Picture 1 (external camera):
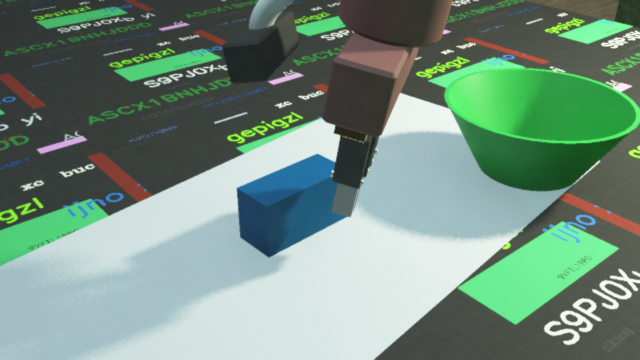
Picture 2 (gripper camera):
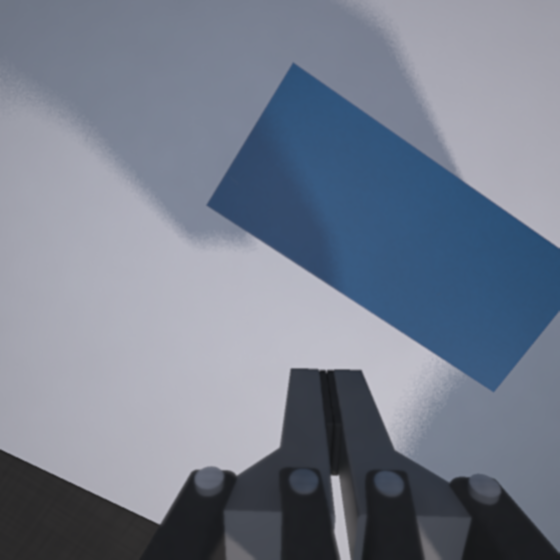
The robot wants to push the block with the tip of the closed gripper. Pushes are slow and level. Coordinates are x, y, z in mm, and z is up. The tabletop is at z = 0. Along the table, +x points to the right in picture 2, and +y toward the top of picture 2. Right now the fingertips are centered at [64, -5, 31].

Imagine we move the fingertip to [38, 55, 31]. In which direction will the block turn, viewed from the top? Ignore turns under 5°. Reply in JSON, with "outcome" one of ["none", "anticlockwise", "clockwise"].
{"outcome": "clockwise"}

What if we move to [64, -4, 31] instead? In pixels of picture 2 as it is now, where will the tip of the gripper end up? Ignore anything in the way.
[324, 386]

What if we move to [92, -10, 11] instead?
[411, 375]

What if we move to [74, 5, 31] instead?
[364, 353]

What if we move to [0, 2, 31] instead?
[65, 360]

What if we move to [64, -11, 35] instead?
[325, 419]
